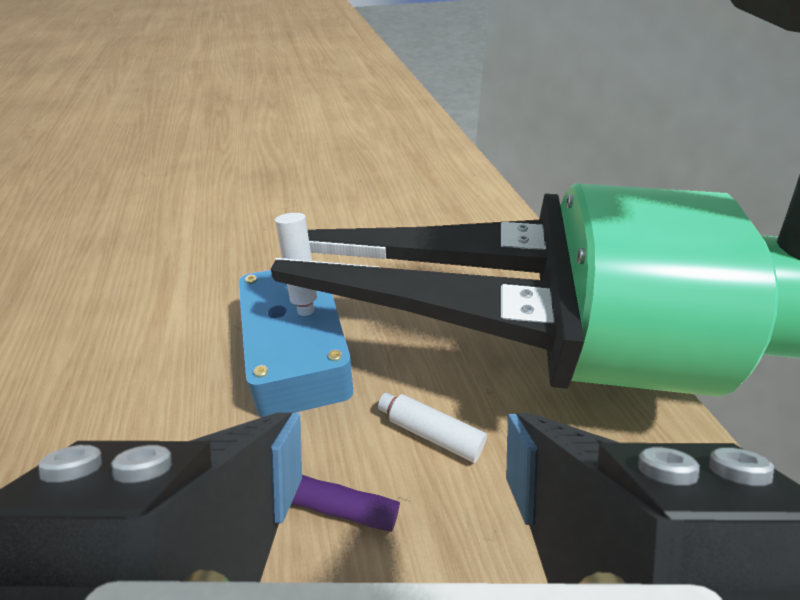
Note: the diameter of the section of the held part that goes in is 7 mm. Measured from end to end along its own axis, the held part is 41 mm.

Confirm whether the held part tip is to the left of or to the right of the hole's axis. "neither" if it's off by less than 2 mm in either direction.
Right
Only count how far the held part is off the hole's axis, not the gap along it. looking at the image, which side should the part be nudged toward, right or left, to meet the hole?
left
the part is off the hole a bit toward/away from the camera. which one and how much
toward, 5 mm
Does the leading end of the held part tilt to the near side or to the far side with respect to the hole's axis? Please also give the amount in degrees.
Near side, 12 degrees
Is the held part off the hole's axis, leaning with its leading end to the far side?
No
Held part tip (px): [306, 311]
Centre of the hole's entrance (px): [277, 311]
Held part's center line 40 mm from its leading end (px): [290, 220]
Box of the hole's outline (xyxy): [267, 305, 286, 317]
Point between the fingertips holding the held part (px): [281, 254]
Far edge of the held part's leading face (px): [305, 307]
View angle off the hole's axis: 49 degrees
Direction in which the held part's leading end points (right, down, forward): [0.05, 0.87, 0.49]
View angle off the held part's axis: 61 degrees
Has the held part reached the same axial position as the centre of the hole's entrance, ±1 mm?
Yes
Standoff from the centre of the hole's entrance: 1 mm
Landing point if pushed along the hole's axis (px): [306, 313]
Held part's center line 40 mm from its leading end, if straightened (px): [291, 230]
